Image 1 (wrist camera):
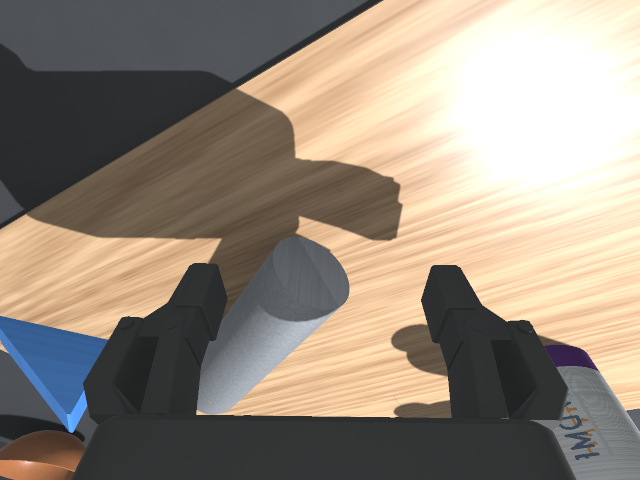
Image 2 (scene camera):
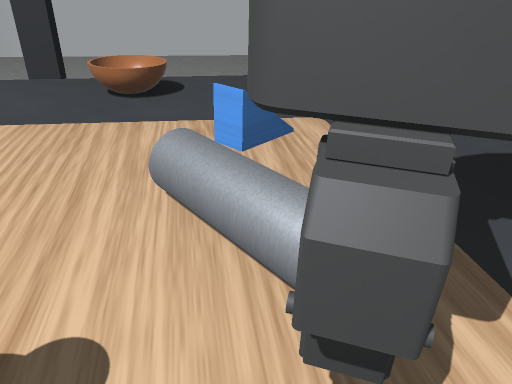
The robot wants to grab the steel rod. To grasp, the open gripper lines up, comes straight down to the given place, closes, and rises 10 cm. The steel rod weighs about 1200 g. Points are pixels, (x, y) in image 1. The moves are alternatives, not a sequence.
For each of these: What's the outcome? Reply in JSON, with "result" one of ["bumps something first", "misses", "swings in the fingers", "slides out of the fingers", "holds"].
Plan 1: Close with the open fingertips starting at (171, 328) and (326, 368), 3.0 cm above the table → {"result": "slides out of the fingers"}
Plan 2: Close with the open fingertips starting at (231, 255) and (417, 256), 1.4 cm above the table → {"result": "slides out of the fingers"}
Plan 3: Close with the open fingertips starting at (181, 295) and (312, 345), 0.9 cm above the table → {"result": "holds"}
